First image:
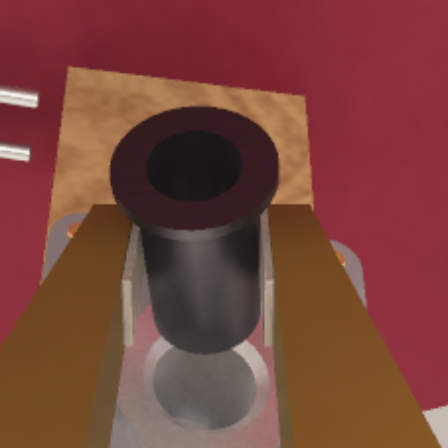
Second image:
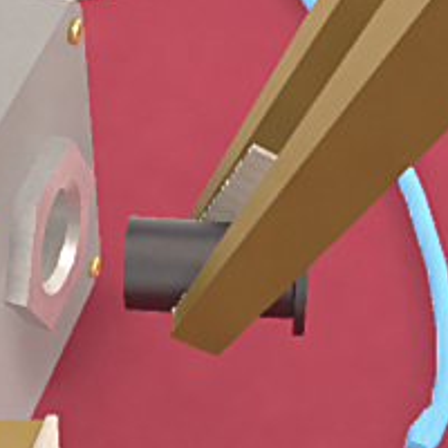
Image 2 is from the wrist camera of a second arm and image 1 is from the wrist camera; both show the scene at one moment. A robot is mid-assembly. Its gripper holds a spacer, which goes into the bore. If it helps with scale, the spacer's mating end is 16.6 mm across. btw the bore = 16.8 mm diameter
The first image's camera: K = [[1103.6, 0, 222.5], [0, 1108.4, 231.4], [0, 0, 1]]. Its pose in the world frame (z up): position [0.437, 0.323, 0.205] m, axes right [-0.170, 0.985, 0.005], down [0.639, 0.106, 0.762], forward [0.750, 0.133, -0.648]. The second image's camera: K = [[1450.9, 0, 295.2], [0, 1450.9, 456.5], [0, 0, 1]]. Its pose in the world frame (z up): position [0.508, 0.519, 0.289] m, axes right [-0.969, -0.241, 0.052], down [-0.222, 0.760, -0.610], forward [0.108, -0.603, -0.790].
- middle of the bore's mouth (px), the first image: [206, 377]
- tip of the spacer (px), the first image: [206, 309]
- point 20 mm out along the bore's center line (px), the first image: [228, 302]
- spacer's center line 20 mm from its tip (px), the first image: [199, 223]
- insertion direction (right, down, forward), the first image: [-0.17, 0.64, 0.75]
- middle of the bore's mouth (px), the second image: [61, 237]
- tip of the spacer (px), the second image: [128, 263]
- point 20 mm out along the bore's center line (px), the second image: [171, 261]
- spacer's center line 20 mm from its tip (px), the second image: [240, 269]
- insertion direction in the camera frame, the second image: [-0.97, -0.22, 0.11]
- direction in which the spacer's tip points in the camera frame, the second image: [-1.00, -0.05, -0.02]
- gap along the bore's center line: 11.4 mm
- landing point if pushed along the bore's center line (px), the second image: [67, 250]
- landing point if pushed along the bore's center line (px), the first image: [195, 351]
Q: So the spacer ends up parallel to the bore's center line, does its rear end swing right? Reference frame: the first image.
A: yes
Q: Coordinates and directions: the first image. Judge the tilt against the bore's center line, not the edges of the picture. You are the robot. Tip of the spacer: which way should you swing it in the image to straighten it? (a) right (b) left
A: b
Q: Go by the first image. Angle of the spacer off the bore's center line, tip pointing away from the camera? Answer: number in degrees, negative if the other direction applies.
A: 3
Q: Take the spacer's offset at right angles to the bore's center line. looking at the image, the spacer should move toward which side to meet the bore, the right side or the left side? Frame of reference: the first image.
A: the right side
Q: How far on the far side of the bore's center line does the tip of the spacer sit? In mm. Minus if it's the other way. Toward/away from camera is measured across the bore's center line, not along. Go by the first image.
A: 4.2
